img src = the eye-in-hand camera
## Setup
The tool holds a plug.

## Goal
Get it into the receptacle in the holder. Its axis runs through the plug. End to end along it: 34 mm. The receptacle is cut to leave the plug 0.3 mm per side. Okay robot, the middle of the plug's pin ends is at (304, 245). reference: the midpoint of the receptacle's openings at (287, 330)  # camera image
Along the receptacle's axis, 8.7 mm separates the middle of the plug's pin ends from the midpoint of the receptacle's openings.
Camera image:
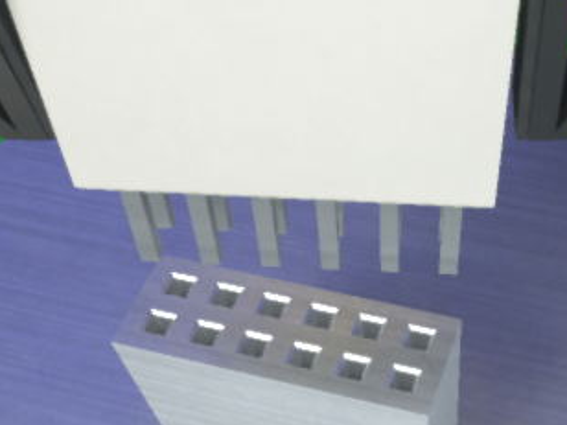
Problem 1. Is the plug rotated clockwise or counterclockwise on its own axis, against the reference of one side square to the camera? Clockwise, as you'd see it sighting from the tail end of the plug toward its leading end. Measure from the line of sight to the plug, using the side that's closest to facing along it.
clockwise
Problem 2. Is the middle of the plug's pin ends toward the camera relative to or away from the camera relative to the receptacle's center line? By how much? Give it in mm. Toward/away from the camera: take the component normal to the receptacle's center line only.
1 mm away
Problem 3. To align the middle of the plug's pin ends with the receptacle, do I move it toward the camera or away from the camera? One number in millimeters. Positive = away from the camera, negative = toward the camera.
-1
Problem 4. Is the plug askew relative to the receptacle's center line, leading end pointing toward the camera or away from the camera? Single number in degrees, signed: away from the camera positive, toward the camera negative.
-10
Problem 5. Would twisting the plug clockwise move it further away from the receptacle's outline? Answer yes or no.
No
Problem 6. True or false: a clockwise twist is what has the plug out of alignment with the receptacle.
False
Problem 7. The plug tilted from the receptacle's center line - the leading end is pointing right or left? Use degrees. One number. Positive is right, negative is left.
-6
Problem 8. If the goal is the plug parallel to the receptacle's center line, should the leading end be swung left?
no
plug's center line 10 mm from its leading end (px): (291, 126)
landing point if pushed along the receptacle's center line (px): (319, 315)
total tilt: 11 deg
